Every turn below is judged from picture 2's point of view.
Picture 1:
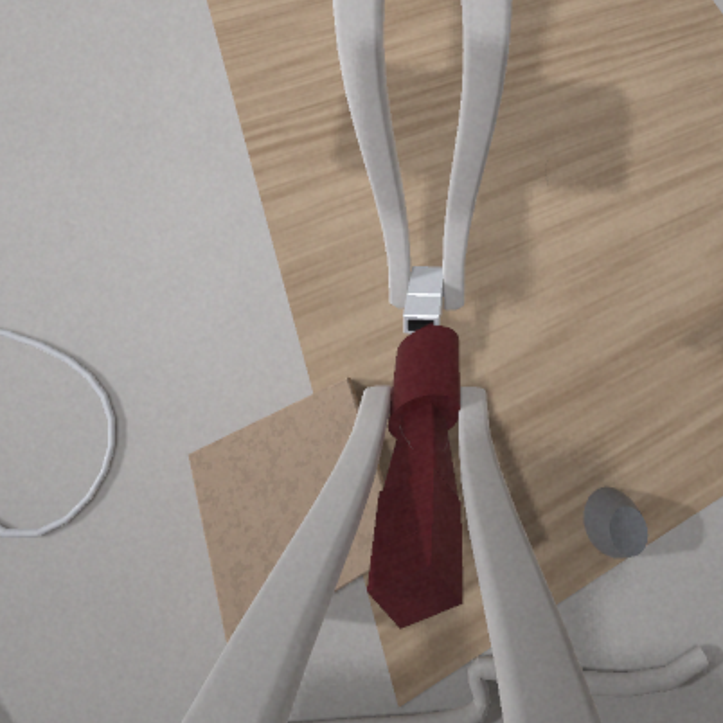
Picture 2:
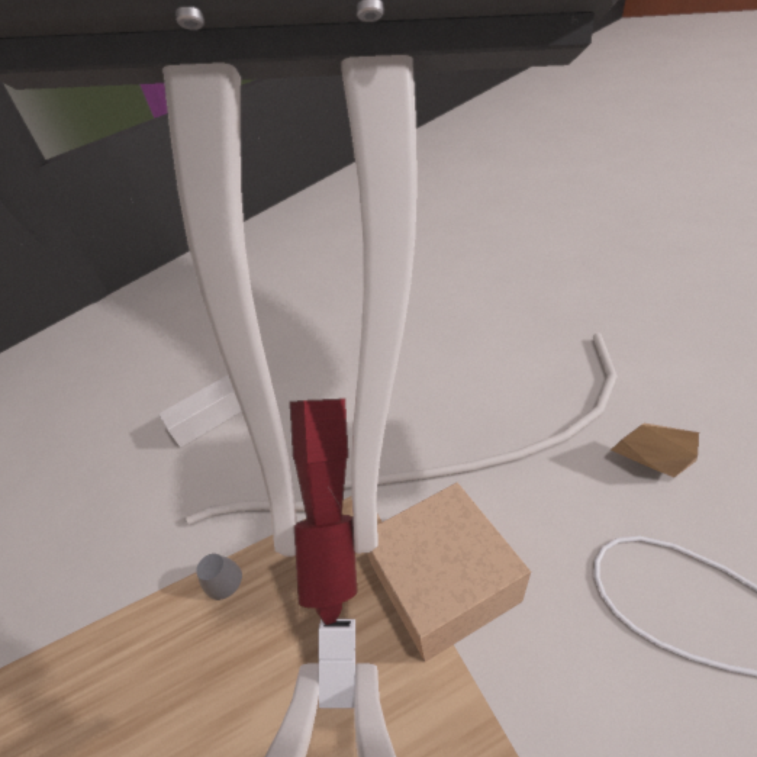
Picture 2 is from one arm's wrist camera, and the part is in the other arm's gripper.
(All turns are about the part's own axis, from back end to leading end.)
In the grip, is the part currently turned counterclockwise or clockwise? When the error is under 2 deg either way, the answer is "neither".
counterclockwise

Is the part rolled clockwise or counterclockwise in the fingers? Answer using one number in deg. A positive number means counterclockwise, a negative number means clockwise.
30
